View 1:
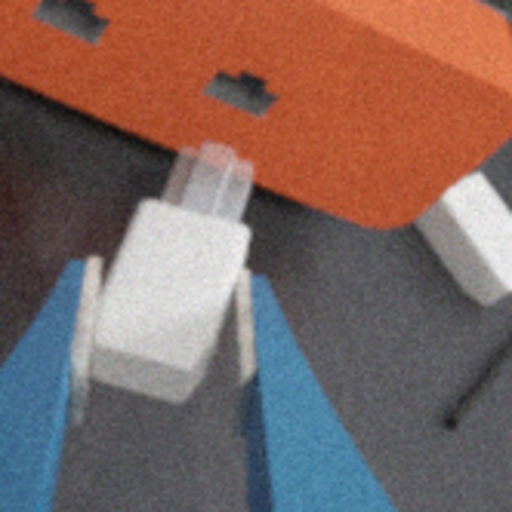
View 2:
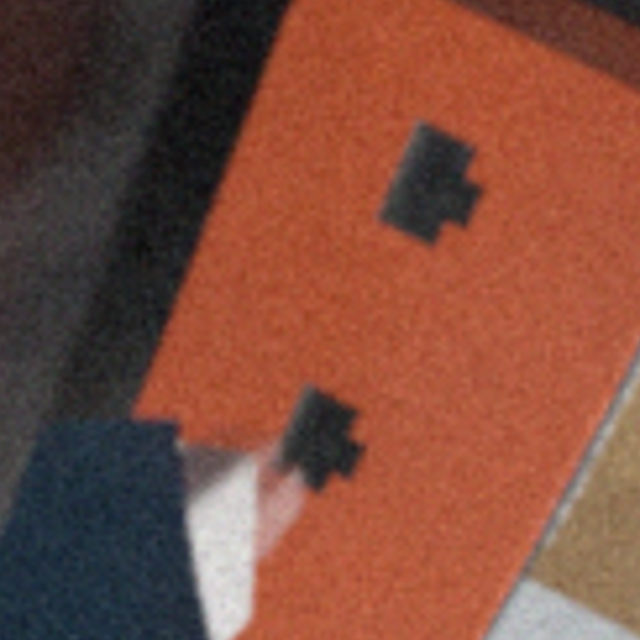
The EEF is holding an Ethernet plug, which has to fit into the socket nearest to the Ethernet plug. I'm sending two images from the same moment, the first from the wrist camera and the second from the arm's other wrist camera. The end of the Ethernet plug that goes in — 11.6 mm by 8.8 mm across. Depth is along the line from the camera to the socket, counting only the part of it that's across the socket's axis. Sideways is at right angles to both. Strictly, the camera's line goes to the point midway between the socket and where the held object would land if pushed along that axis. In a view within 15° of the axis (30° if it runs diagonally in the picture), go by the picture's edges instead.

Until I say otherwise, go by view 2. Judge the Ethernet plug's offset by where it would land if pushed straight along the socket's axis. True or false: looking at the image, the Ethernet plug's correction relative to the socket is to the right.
True
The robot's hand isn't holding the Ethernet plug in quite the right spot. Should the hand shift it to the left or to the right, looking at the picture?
It should shift it to the right.
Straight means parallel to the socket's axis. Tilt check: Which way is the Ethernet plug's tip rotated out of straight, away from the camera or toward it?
The tip is rotated 10° away from the camera.
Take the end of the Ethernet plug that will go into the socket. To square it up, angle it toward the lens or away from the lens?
Toward the lens
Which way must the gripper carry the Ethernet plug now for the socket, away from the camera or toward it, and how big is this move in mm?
Away from the camera, 1.7 mm.
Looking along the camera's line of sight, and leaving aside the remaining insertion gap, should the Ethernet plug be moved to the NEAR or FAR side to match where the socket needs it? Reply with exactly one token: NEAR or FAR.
FAR
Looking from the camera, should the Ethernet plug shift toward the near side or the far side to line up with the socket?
Far side
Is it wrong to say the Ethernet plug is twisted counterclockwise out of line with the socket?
No
